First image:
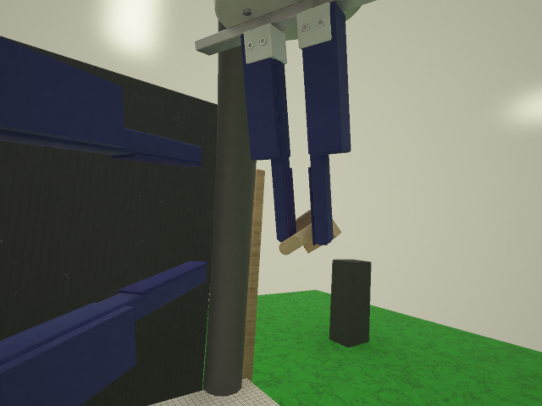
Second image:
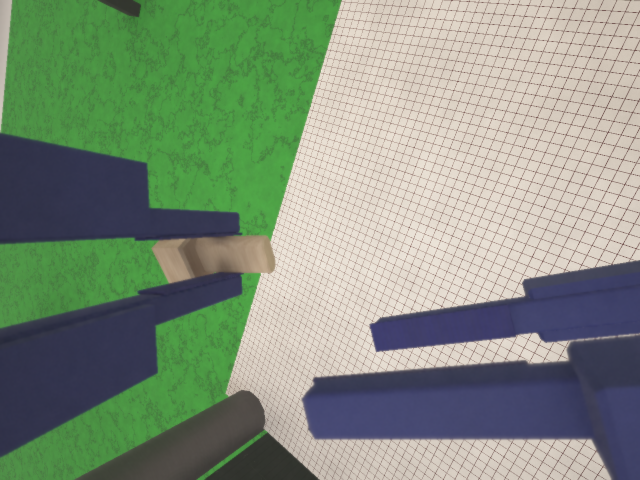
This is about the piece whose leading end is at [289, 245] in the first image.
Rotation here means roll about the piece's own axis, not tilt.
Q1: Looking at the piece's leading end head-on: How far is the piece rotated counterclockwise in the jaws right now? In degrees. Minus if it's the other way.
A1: 32
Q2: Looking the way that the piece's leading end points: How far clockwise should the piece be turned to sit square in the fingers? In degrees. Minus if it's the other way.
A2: -32
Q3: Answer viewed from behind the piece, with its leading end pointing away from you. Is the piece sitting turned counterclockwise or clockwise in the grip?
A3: clockwise
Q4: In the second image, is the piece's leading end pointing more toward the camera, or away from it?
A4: toward
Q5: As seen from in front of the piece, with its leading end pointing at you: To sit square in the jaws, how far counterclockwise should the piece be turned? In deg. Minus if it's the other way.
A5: -32
